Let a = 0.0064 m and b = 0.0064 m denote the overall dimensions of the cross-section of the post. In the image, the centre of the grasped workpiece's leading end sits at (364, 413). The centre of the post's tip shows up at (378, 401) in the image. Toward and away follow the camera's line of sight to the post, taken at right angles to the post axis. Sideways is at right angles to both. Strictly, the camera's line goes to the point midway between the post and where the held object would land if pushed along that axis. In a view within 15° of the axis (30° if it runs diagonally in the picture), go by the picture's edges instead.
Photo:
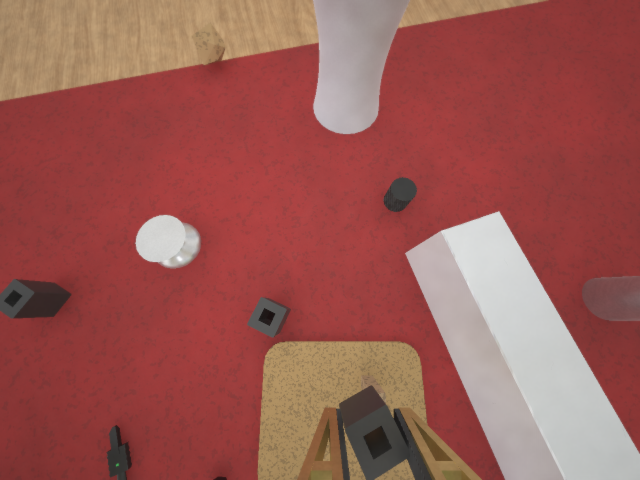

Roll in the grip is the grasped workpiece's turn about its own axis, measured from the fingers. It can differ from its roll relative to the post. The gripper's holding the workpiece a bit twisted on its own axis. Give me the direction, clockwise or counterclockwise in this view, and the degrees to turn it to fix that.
Clockwise, 26°

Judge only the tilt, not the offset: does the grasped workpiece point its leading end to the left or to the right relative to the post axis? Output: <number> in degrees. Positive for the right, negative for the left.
-1

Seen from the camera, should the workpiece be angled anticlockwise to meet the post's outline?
No

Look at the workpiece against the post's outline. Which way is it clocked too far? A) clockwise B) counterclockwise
B

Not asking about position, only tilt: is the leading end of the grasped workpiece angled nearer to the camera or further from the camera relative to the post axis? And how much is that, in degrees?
1° nearer

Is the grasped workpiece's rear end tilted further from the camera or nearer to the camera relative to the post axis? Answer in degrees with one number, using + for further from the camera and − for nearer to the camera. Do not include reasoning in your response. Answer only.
1

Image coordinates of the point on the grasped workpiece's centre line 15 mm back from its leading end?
(373, 433)

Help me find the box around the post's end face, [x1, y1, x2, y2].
[371, 393, 386, 409]

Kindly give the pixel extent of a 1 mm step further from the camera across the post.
2.6

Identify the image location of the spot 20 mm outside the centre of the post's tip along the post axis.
(392, 423)

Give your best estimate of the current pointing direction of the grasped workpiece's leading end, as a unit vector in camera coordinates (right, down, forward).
[-0.02, 0.27, 0.96]

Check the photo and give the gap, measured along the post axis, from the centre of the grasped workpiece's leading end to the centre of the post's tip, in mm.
11

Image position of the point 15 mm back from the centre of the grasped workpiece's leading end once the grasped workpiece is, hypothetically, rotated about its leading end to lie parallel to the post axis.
(372, 433)

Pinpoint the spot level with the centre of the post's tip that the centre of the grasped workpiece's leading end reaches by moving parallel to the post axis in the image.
(360, 403)
